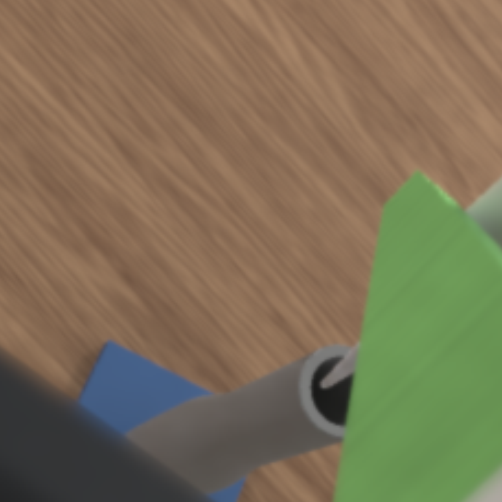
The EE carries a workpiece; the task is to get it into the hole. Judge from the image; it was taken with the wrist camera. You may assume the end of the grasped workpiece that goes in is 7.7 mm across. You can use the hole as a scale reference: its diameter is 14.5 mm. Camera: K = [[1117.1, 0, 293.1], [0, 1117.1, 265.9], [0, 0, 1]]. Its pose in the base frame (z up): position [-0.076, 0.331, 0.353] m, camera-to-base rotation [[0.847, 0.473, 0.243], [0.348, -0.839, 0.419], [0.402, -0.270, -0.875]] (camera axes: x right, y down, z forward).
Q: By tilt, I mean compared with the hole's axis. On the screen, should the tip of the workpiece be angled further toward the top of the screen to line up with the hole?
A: Yes
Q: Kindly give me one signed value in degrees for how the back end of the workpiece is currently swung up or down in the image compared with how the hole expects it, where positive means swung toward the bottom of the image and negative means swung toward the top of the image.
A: -8°
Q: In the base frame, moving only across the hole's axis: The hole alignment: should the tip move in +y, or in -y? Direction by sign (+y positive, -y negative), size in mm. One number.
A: 9.4
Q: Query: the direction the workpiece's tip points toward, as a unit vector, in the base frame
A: [0.10, -0.09, -0.99]
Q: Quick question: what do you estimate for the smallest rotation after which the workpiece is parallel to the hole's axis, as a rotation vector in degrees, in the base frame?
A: [5, 6, 0]
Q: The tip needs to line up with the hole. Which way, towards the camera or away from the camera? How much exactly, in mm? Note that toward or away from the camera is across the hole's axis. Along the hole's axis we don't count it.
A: 15.4 mm away
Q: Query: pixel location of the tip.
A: [324, 384]
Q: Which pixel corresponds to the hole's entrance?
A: [342, 391]
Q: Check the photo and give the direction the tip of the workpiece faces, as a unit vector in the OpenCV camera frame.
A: [-0.34, 0.39, 0.86]
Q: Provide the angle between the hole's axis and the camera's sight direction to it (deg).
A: 28
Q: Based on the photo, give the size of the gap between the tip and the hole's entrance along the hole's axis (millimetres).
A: 23.3
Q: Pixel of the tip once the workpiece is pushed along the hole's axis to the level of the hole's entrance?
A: [274, 405]
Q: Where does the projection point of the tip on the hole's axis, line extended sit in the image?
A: [397, 369]
